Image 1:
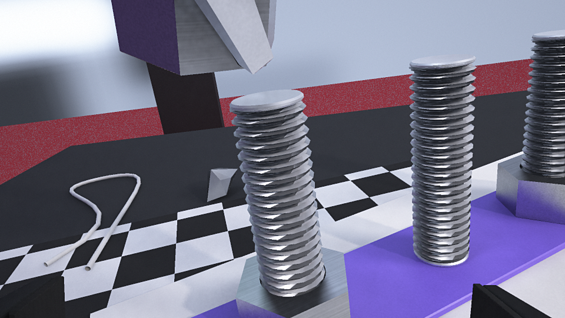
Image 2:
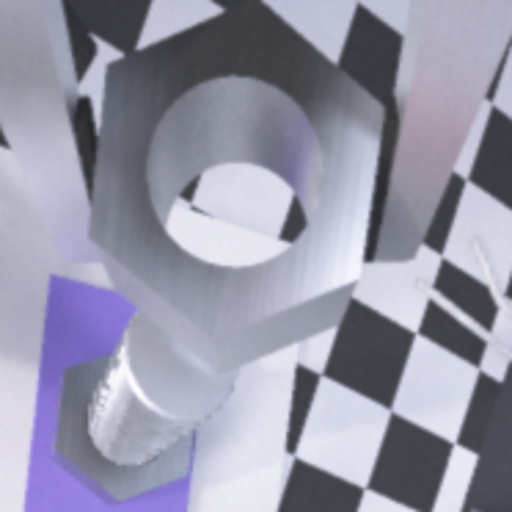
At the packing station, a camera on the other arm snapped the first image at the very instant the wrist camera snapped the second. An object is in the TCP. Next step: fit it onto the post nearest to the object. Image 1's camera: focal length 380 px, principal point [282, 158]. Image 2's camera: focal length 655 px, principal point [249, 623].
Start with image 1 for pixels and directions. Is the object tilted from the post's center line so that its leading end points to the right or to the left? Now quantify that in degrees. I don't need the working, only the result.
10 deg left
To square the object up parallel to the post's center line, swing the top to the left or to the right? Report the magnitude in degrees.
10 deg left
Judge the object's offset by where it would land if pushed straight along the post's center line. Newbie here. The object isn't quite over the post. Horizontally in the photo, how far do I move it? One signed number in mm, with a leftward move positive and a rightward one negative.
-15.7 mm
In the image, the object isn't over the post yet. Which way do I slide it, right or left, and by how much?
Right, 15.7 mm
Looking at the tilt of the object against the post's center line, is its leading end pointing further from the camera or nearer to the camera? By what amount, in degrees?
17 deg further
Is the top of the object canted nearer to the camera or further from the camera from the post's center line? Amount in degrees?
17 deg nearer
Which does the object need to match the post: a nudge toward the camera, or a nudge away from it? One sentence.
It needs a nudge away from the camera.
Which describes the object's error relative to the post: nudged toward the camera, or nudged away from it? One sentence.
It's nudged toward the camera.
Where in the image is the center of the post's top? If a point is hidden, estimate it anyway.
[266, 97]
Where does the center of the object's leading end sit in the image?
[203, 45]
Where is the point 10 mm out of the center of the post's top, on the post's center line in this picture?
[261, 64]
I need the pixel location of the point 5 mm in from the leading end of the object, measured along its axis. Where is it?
[202, 27]
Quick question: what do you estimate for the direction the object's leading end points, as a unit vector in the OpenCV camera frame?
[-0.08, 0.81, 0.58]
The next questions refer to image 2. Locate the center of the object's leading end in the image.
[237, 240]
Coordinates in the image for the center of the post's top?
[183, 358]
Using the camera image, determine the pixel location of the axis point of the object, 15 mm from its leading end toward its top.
[235, 193]
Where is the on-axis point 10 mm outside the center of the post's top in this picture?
[196, 342]
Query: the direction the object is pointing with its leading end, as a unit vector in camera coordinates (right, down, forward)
[0.00, -0.12, 0.99]
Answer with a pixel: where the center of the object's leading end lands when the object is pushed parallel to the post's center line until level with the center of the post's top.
[208, 281]
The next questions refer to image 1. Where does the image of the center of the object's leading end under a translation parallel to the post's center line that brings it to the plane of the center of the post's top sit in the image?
[215, 106]
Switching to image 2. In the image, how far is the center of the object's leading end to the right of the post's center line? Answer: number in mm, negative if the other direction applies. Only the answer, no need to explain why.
5.2
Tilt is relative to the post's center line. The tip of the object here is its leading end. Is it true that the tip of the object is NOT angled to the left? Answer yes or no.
yes
